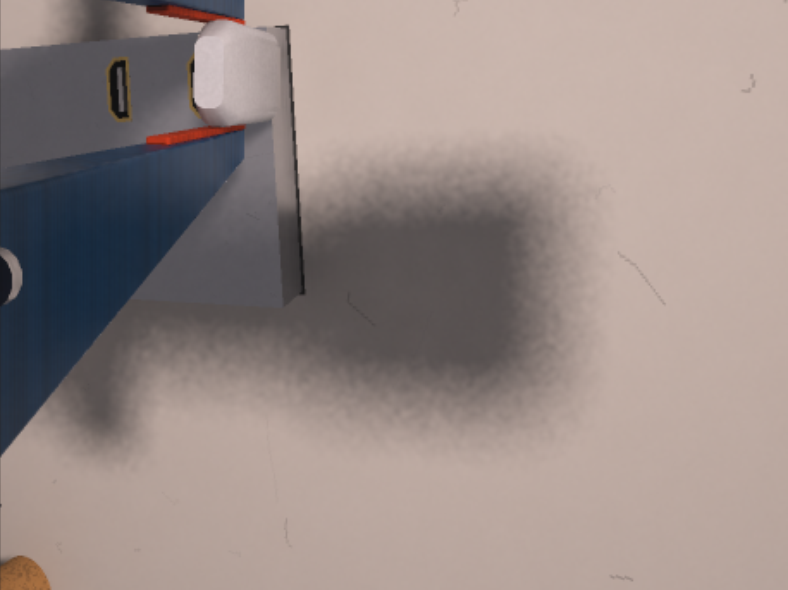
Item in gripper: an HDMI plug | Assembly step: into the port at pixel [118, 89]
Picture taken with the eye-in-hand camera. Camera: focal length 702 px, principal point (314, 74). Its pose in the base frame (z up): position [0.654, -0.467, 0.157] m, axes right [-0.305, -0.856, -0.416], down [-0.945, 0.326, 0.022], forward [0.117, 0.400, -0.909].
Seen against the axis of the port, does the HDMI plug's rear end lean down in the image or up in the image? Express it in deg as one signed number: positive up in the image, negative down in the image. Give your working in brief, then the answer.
Tip at (271, 77)
30 mm back along its center line: (228, 74)
If it were straight, that would be at (210, 81)
The difference has a component of 6.0 px up in the image
At about 5.23 px/mm, that's 6.0 / 5.23 = 1.1 mm
Its rear end leans asin(1.1 / 30) = 2° that way, so its tip points down in the image
So: 2

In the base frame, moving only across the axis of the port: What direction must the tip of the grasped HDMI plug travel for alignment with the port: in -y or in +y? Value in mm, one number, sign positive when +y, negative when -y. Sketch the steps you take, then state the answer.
Move down in the image ≈ 0.7 mm, along [-0.96, 0.27, 0.00]
Move away from the camera ≈ 42.4 mm, along [0.27, 0.96, 0.09]
y: 0.7 × 0.27 + 42.4 × 0.96 = 40.9 mm
So: 40.9

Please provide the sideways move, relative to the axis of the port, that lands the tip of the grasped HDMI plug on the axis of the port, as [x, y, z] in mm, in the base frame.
[10.9, 40.8, 3.8]

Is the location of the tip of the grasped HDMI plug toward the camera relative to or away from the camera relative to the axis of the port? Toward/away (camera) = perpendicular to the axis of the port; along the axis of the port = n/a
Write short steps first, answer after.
Tip at (271, 77), port at (118, 89)
Gap along the axis ≈ 0.7 mm
Pushed straight in, it lands at (272, 77)
Its miss has a component of 154.0 px toward the camera
Scale that way ≈ 3.63 px/mm
Offset = 154.0 / 3.63 = 42.4 mm
So: Toward

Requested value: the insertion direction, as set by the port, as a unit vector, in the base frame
[0.02, 0.09, -1.00]

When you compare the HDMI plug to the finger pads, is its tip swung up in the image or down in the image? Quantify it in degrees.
Down, 2°

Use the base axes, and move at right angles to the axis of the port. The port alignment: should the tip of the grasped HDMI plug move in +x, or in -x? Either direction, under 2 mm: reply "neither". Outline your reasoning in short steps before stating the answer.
Move down in the image ≈ 0.7 mm, along [-0.96, 0.27, 0.00]
Move away from the camera ≈ 42.4 mm, along [0.27, 0.96, 0.09]
x: 0.7 × -0.96 + 42.4 × 0.27 = 10.8 mm
So: +x

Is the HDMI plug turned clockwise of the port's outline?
Yes.

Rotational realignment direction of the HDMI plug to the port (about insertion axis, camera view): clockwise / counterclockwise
counterclockwise

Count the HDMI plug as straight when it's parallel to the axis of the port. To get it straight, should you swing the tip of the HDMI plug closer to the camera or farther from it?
closer

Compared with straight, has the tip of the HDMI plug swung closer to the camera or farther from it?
farther
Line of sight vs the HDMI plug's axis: 16°
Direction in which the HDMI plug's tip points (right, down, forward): [0.21, 0.03, 0.98]
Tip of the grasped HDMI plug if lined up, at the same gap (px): (116, 89)
